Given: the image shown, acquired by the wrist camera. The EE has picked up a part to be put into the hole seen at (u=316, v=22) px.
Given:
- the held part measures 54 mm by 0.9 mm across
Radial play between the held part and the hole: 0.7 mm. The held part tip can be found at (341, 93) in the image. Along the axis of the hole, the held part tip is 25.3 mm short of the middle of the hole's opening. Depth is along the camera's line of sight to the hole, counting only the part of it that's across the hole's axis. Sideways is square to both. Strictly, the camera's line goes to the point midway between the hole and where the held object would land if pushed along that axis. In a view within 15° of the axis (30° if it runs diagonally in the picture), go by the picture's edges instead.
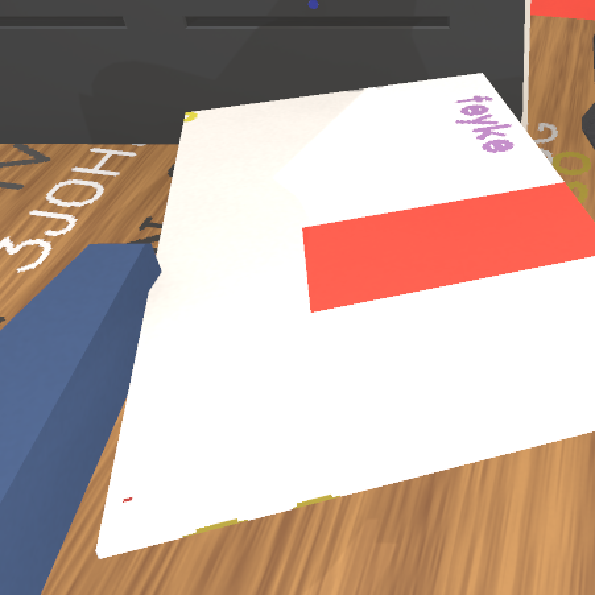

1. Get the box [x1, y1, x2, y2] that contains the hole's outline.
[184, 17, 447, 27]

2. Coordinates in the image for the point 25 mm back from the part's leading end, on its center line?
(356, 153)

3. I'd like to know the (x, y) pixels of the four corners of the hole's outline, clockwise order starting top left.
(184, 17), (447, 17), (447, 27), (187, 27)

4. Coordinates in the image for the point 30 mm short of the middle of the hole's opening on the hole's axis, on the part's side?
(283, 104)

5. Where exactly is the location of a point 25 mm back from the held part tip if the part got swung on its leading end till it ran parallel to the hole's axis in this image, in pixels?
(313, 183)

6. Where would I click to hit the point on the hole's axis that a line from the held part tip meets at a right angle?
(289, 89)

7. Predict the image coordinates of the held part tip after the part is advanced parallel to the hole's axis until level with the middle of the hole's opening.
(361, 25)

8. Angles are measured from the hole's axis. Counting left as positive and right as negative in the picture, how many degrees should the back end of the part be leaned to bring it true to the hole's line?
11°

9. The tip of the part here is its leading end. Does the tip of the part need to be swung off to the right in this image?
Yes.

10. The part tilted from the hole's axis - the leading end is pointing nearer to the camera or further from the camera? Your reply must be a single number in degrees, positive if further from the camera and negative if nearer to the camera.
17
